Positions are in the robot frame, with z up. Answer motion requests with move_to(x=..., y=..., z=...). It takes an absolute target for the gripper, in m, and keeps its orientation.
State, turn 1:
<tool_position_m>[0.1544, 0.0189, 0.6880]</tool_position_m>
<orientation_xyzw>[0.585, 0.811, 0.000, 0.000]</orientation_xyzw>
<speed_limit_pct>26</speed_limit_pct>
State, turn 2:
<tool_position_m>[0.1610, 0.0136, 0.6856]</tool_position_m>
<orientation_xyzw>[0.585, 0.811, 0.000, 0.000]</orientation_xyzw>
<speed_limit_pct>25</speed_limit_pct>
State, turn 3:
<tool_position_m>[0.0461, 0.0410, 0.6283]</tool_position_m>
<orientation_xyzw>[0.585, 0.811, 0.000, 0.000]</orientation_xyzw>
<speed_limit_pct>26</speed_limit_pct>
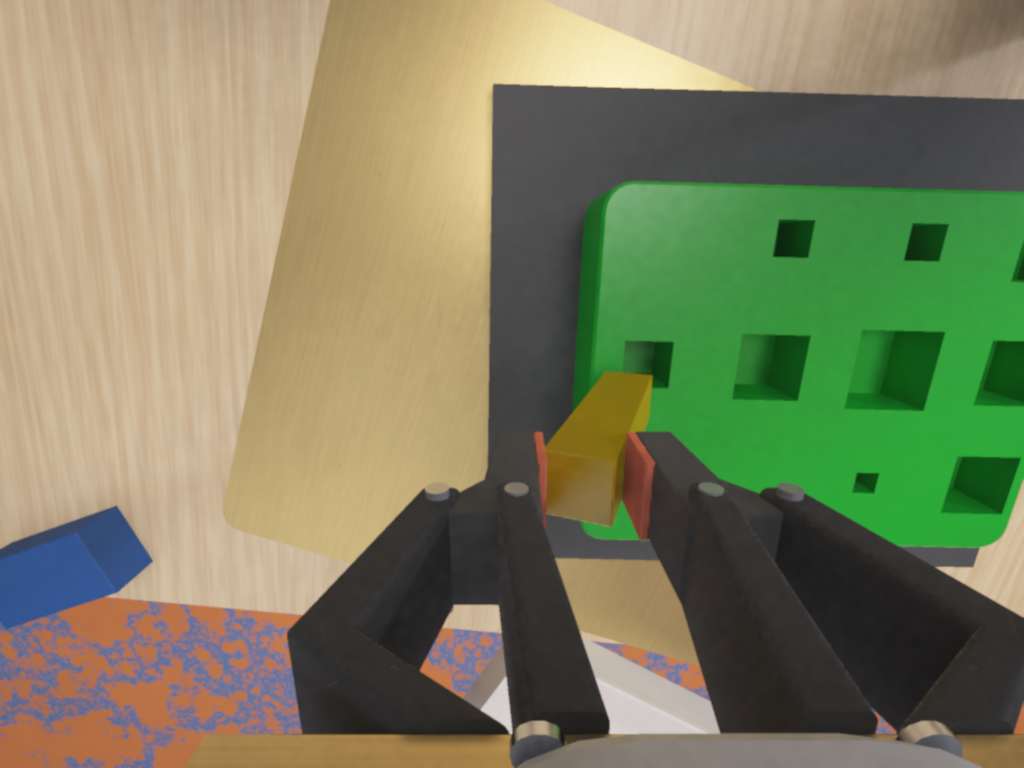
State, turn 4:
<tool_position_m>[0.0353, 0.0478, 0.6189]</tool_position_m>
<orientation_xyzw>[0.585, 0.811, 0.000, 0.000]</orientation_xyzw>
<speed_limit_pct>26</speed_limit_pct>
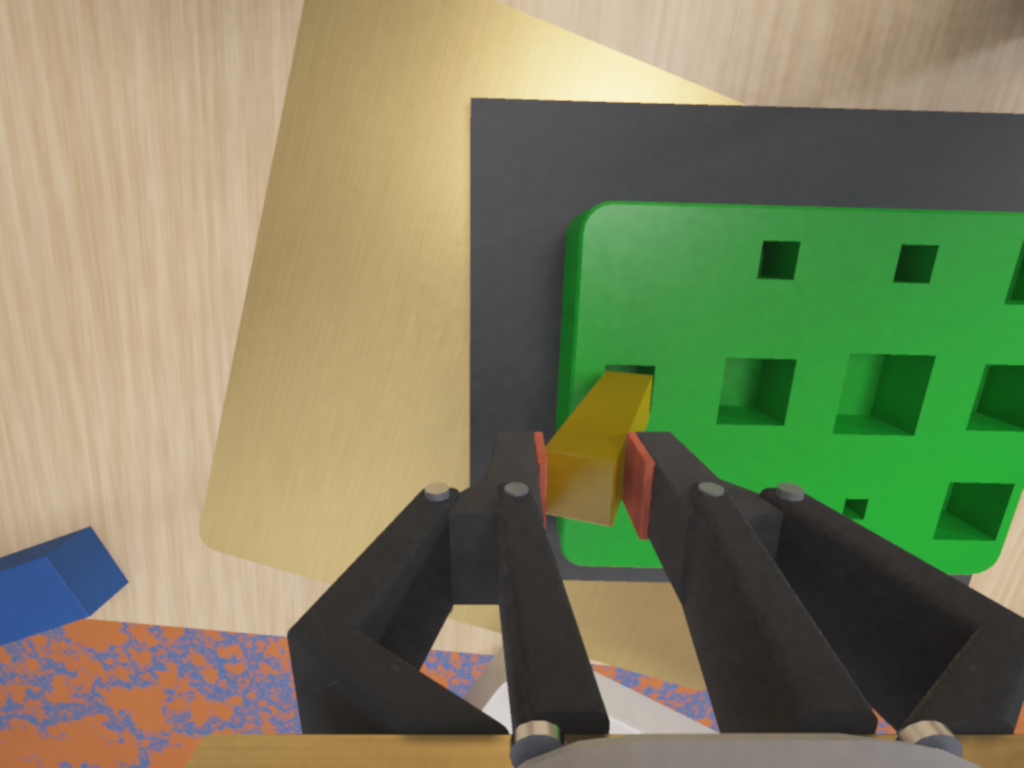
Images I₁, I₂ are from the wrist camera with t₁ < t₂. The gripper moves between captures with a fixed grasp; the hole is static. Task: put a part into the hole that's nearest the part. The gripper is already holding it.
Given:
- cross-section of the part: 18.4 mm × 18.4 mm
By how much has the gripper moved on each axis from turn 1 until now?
[-0.1191, 0.0289, -0.0691]

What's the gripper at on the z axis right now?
0.6189

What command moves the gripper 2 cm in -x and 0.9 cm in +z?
move_to(x=0.0153, y=0.0478, z=0.6279)
